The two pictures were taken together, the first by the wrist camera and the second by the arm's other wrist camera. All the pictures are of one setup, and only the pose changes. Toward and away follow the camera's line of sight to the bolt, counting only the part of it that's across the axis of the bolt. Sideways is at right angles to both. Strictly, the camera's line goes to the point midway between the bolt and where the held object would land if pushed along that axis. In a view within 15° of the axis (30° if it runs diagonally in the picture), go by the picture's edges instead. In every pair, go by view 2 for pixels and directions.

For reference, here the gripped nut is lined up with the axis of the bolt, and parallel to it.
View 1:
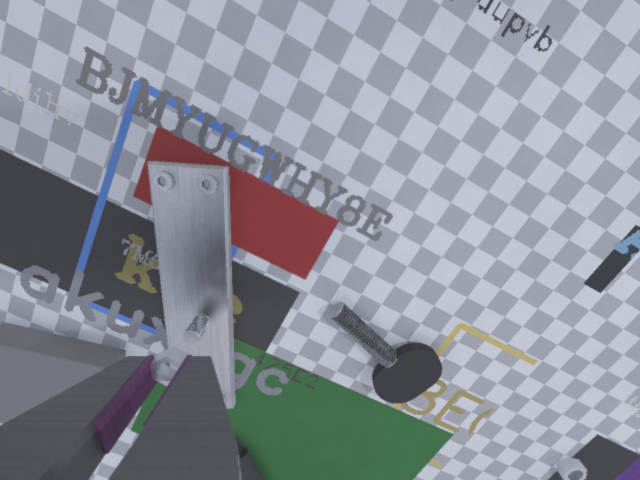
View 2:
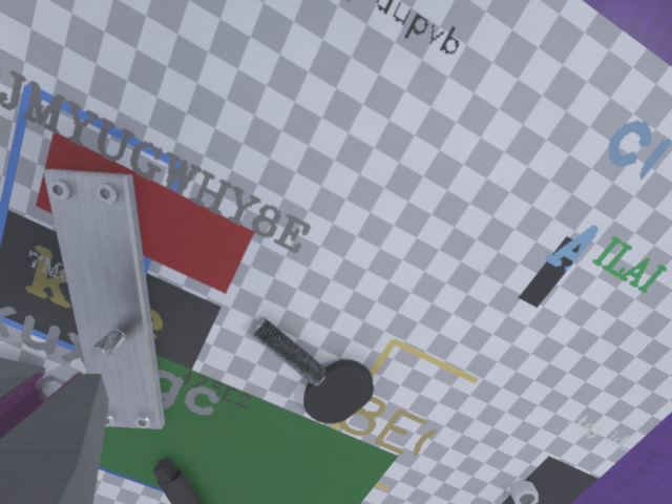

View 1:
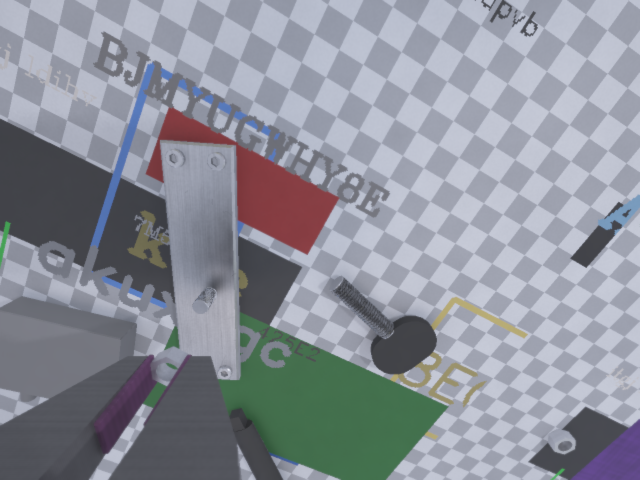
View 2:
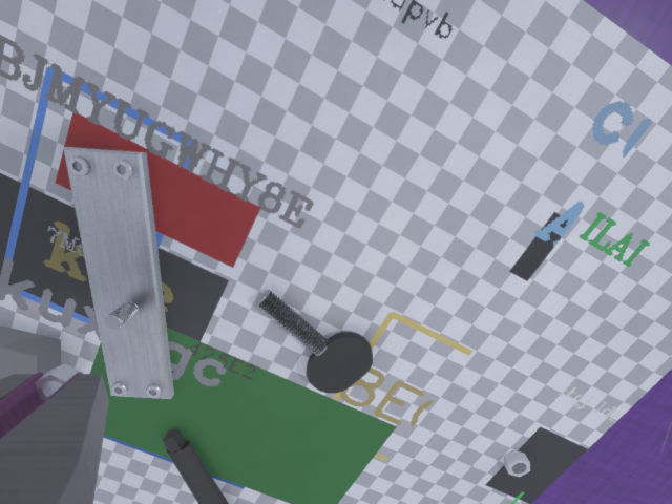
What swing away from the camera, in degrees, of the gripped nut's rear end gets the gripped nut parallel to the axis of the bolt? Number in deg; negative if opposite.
0
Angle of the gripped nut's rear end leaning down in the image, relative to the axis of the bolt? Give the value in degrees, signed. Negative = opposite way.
0
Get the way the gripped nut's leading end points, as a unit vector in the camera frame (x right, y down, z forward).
[0.00, -0.32, 0.95]
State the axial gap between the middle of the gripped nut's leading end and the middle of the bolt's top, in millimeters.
21

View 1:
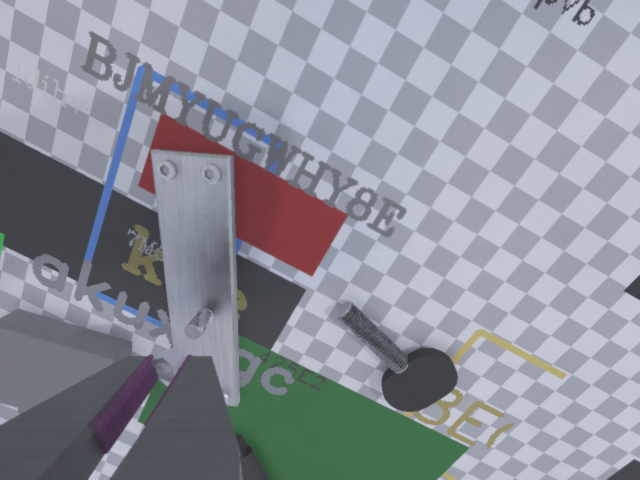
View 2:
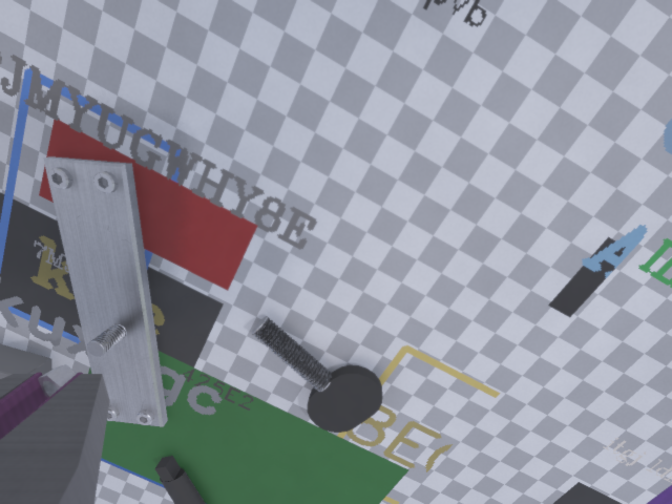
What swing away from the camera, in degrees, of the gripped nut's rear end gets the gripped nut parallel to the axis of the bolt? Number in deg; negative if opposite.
-12
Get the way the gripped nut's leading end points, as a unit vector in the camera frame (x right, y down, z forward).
[0.31, -0.34, 0.89]
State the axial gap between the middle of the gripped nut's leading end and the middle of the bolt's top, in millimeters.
10
